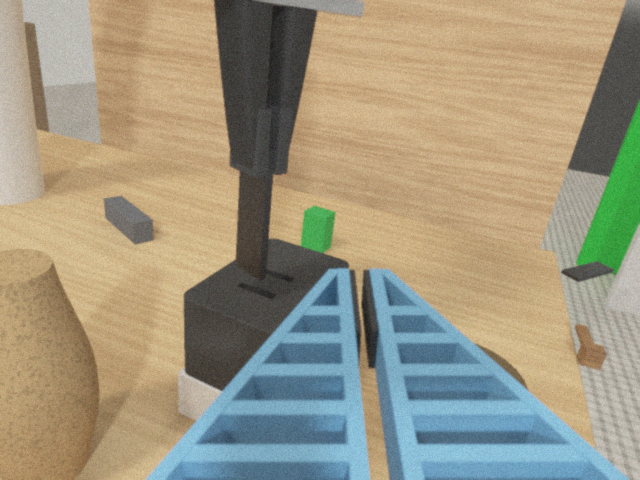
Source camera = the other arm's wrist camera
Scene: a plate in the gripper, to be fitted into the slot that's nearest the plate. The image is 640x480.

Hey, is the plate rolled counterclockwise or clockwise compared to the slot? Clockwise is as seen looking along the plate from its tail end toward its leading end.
clockwise
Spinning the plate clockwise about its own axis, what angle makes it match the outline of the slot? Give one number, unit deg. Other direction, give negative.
-20
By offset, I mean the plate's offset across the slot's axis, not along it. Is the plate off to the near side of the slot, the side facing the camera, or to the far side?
near
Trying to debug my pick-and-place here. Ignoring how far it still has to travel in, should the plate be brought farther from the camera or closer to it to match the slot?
Farther
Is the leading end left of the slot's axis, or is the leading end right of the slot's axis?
left
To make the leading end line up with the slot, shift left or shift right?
right
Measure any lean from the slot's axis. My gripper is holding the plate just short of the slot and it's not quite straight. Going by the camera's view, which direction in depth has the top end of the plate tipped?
Away from the camera
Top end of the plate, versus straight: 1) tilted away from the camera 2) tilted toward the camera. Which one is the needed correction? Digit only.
2
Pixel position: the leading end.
(250, 271)
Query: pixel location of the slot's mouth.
(256, 290)
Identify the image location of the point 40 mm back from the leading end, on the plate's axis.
(255, 188)
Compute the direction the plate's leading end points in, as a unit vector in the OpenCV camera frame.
[-0.11, 0.92, 0.38]
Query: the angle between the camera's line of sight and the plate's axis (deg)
64°
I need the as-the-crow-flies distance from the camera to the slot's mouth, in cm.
22.8 cm
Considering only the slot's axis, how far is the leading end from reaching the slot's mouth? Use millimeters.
13.1 mm
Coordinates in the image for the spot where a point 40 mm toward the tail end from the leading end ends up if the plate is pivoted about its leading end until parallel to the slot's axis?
(254, 189)
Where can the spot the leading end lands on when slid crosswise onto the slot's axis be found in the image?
(258, 266)
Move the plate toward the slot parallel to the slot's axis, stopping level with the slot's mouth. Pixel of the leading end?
(248, 296)
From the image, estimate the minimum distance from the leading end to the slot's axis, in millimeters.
6.6 mm
